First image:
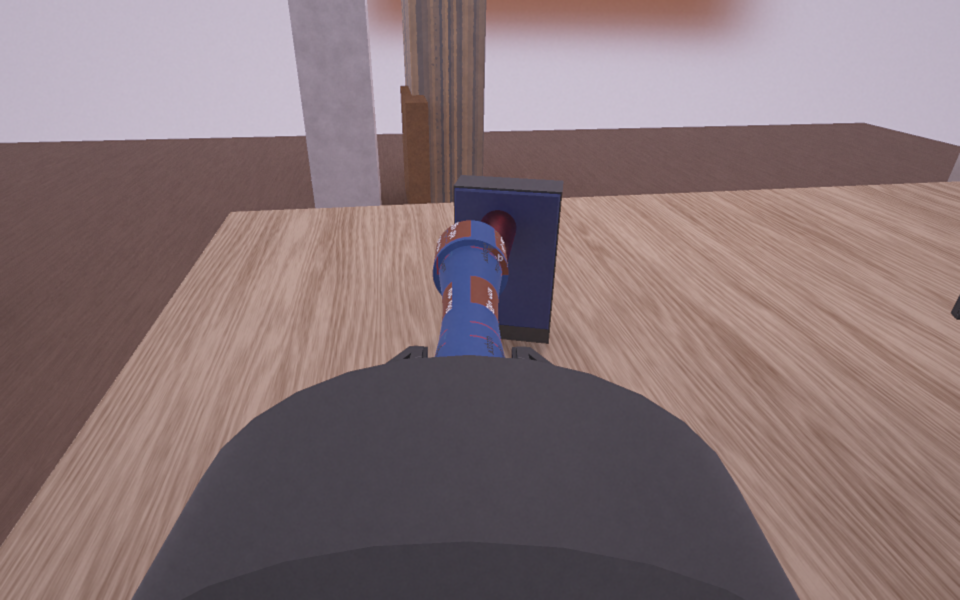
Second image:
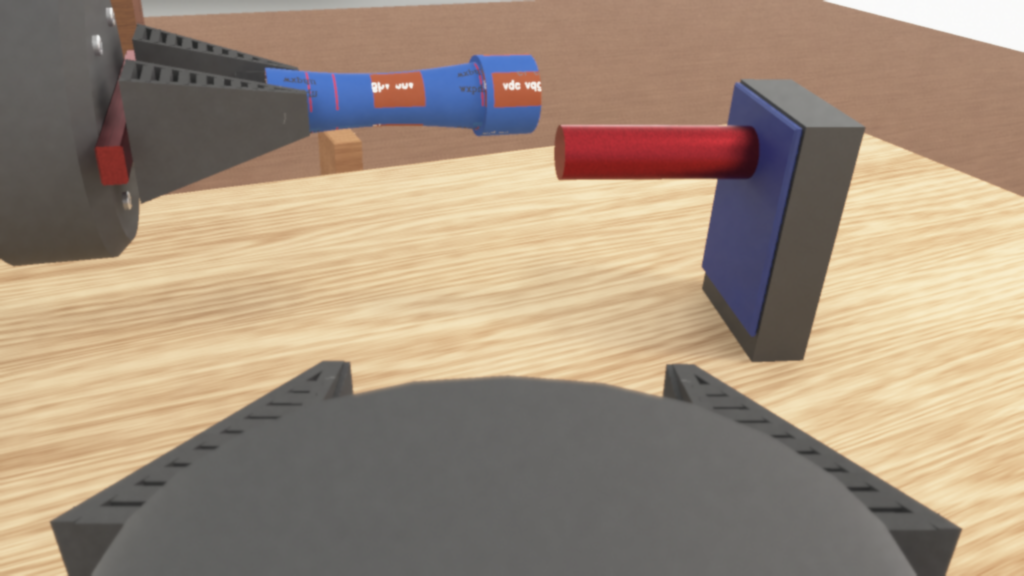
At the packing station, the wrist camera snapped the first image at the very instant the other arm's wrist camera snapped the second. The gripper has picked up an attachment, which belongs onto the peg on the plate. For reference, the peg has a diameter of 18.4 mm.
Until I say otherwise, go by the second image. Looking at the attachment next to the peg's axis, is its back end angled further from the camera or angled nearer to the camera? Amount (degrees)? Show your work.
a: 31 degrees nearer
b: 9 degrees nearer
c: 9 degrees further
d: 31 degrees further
If it were straight, the attachment would be seen about 80° from end-on
It's seen about 71° from end-on
Its back end leans 80 - 71 = 9° nearer to the camera, so its leading end points further from the camera
So: b
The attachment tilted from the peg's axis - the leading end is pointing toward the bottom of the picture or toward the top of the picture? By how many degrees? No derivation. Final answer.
up, 3 degrees
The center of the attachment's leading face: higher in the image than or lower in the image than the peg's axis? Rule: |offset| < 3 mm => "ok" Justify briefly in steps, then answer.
Leading end at (528, 94), peg at (559, 152)
Gap along the axis ≈ 11.6 mm
Pushed straight on, it lands at (563, 94)
Its miss has a component of 58.4 px toward the top of the picture
Scale that way ≈ 3.09 px/mm
Offset = 58.4 / 3.09 = 18.9 mm
So: higher
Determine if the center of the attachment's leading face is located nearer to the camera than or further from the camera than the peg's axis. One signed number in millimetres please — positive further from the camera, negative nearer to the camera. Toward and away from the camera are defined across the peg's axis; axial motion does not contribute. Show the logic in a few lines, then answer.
The second image: leading end at (528, 94), peg at (559, 152)
The first image: leading end at (470, 253), peg at (476, 287)
Let g be the gap along the axis, d the offset away from the second image's camera, and s the offset downward in the second image
s ≈ -18.9 mm
In the second image it looks 10.0 mm out along the axis: 0.98 g + 0.2 d + 0.01 s = 10.0
In the first image it looks -6.1 mm across the axis (right is positive): -0.82 d + 0.58 s = -6.1
Solving: g = 11.6 mm, d = -5.9 mm
So: -5.9
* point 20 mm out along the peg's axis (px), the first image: (467, 312)
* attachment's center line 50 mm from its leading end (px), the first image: (470, 325)
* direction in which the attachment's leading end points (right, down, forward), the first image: [0.00, -0.47, 0.88]
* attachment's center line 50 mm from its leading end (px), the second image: (373, 100)
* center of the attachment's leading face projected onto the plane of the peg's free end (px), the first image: (475, 241)
